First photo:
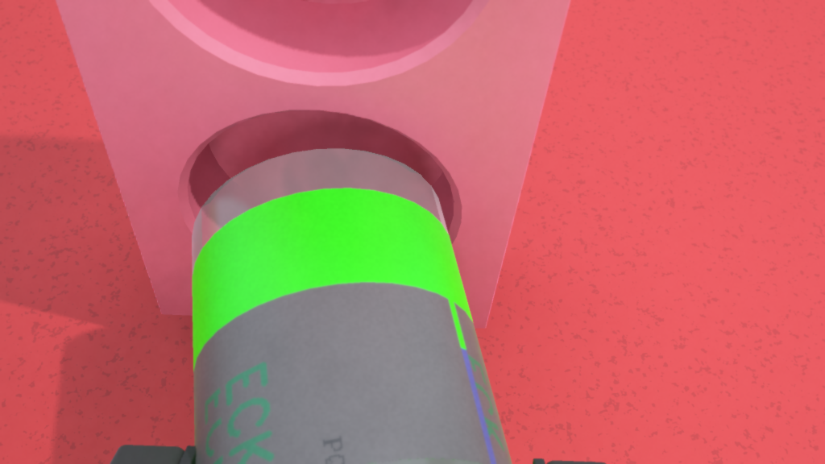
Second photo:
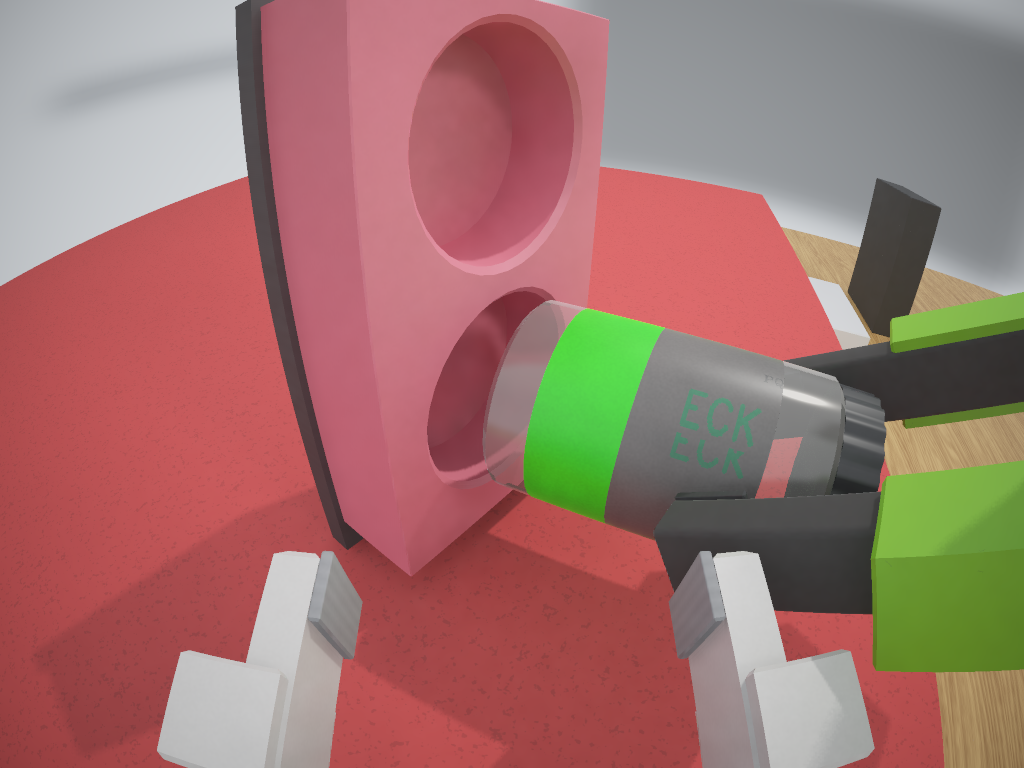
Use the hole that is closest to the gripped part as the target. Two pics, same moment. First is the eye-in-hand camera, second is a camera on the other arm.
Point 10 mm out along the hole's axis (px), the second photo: (530, 403)
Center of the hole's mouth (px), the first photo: (321, 215)
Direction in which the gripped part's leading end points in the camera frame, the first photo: [-0.19, -0.77, 0.61]
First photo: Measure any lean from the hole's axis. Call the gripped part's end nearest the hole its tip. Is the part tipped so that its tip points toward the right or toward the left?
Its tip points toward the left.
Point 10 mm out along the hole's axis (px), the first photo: (318, 245)
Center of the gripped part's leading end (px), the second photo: (526, 392)
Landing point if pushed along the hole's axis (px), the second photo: (506, 382)
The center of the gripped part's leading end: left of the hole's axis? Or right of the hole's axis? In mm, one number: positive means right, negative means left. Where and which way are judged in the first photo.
0.0
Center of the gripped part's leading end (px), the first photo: (319, 231)
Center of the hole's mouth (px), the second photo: (505, 392)
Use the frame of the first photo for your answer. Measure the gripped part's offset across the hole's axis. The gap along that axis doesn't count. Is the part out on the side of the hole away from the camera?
No
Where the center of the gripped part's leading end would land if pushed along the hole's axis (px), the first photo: (322, 205)
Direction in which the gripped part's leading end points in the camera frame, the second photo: [-0.89, -0.27, 0.37]
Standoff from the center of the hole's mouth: 8.3 mm
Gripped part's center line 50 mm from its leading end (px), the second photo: (679, 439)
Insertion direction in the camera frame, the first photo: [0.01, -0.78, 0.63]
